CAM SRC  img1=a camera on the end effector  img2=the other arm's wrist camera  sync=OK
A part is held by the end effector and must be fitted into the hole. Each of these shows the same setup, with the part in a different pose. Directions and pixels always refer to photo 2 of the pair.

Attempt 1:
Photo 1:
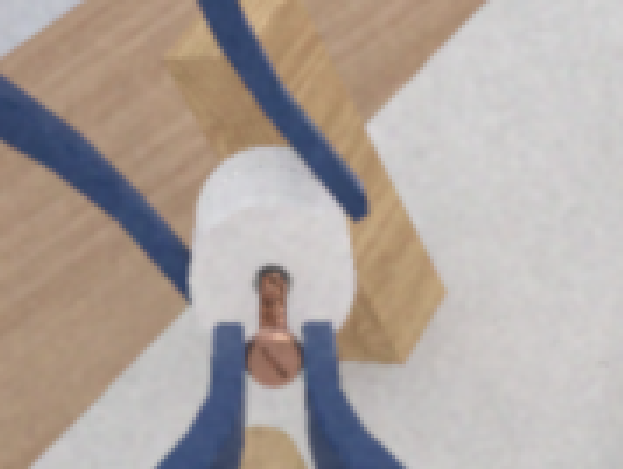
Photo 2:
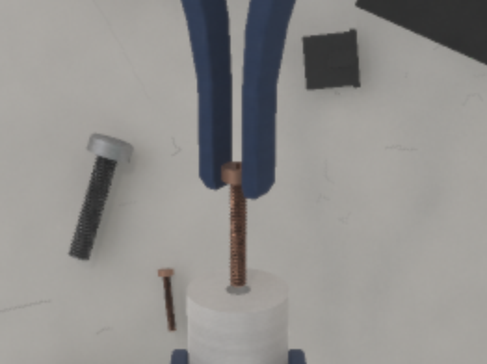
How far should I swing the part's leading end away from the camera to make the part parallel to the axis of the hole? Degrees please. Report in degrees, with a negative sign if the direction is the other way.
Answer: 0
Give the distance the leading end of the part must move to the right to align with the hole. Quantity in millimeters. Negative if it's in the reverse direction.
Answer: 0
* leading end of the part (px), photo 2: (238, 283)
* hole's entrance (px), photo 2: (238, 289)
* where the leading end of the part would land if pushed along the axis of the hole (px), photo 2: (238, 289)

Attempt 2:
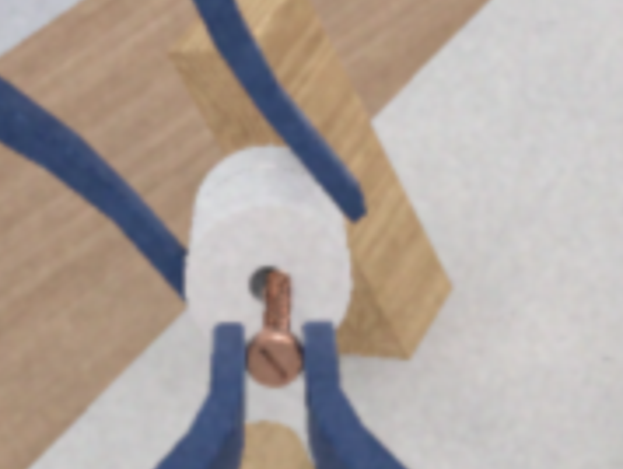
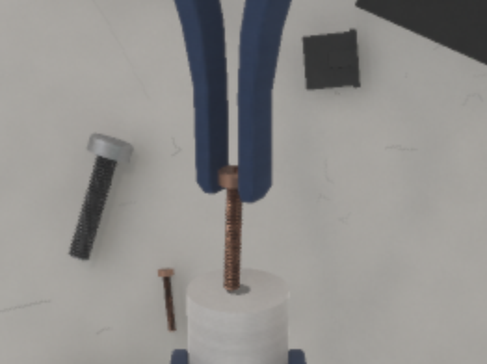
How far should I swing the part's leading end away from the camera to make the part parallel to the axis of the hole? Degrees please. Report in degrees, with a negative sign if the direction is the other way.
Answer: 0
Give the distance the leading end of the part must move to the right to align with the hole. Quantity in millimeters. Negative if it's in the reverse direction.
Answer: 1
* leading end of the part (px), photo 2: (231, 287)
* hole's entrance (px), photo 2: (238, 289)
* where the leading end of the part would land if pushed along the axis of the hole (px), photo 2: (231, 288)

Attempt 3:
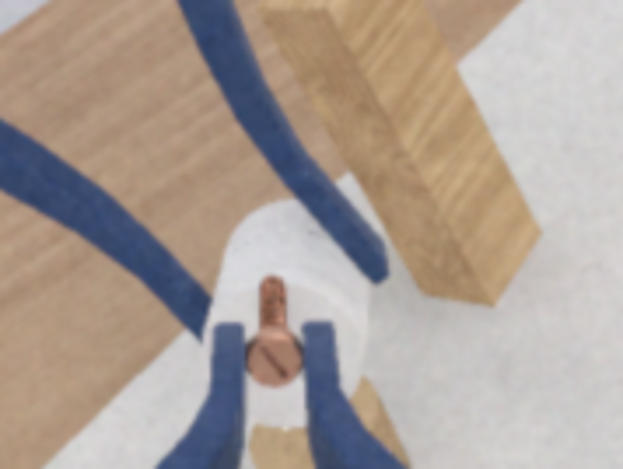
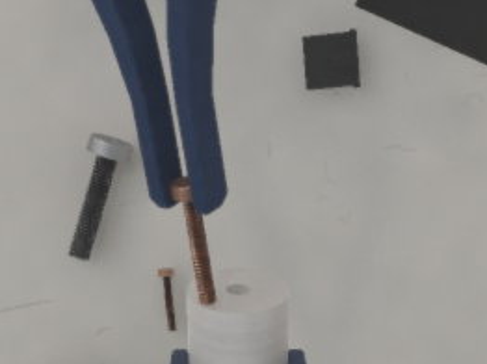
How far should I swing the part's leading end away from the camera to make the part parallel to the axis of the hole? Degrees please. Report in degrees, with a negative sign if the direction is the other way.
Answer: -1
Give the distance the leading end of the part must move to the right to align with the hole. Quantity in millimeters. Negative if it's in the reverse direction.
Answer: 5
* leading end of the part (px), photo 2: (208, 301)
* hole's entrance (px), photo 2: (238, 289)
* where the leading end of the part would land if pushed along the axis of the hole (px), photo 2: (208, 310)
